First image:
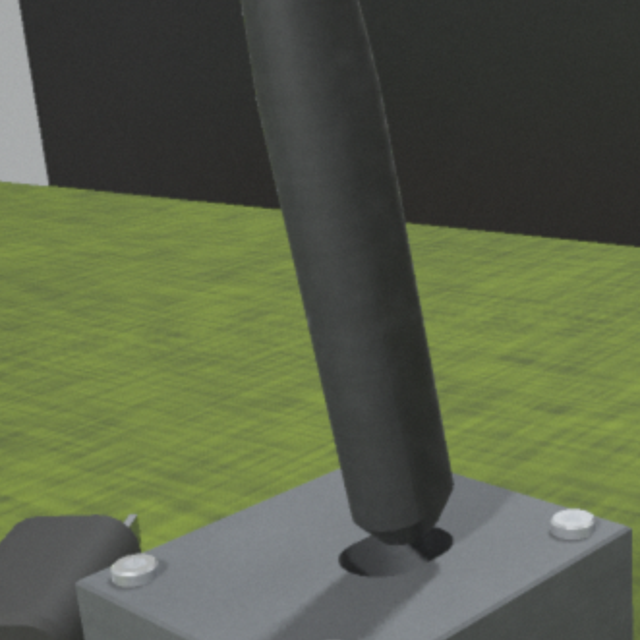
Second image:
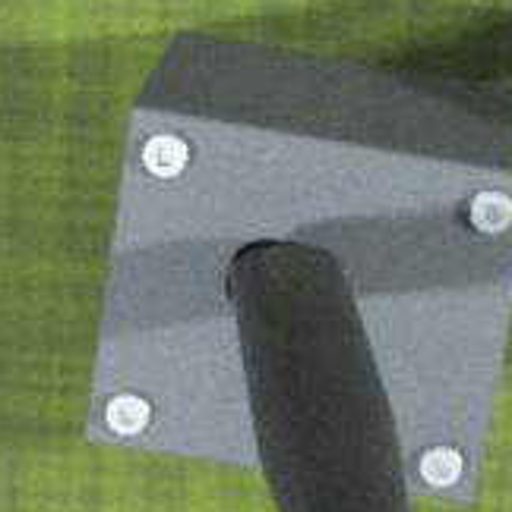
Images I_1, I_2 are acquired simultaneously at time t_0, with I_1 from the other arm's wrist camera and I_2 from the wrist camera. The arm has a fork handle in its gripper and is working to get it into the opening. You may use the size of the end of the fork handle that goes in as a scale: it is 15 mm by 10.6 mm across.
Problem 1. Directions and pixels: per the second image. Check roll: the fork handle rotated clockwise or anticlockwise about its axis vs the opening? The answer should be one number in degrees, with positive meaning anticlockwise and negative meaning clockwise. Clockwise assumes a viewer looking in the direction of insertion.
10

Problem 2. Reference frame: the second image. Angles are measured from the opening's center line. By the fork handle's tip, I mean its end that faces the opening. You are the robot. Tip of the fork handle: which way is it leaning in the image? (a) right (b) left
b

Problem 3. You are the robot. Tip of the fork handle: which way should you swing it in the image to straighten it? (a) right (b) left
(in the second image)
a

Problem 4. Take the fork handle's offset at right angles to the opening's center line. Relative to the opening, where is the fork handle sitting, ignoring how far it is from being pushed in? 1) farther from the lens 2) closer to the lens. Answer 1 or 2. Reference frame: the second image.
2
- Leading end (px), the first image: (408, 526)
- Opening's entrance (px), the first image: (396, 549)
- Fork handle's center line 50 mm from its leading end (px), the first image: (329, 143)
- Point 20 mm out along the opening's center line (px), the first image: (384, 404)
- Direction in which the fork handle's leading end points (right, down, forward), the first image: [0.15, 0.89, 0.44]
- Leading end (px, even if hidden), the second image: (286, 274)
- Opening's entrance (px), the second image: (285, 283)
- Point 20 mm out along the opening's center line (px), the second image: (274, 332)
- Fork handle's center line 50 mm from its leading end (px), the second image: (323, 422)
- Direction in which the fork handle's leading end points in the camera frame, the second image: [-0.15, -0.33, 0.93]
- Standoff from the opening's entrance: 4.0 mm
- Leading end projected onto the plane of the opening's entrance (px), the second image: (288, 265)
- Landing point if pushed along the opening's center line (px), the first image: (411, 555)

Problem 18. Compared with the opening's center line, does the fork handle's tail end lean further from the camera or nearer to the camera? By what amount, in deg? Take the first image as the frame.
Nearer, 6 deg

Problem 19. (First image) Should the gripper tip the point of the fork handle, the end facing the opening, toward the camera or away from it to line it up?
Toward the camera
